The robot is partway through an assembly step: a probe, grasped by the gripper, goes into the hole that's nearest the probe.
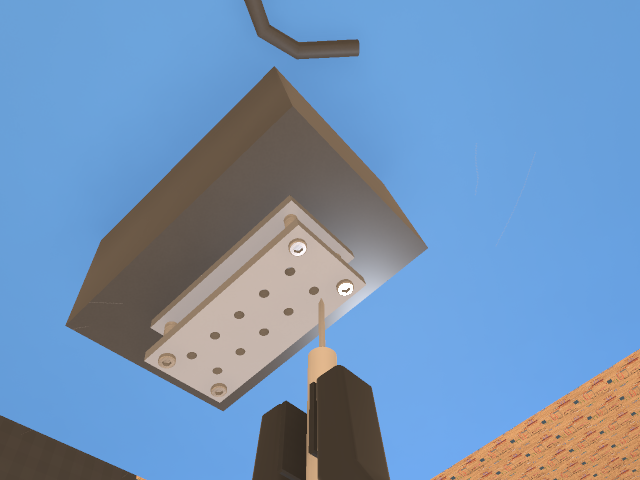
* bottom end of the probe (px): (321, 298)
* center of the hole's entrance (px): (313, 290)
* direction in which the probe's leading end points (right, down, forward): [0.00, -0.53, 0.85]
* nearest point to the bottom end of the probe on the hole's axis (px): (314, 293)
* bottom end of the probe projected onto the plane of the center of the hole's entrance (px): (320, 296)
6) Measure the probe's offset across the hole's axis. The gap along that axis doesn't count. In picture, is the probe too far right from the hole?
Yes
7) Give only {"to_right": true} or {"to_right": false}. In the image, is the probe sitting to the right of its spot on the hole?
{"to_right": true}
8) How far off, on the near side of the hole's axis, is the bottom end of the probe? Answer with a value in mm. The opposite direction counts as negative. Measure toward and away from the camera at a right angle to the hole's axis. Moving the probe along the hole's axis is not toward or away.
-3.1
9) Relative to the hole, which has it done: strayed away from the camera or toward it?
away
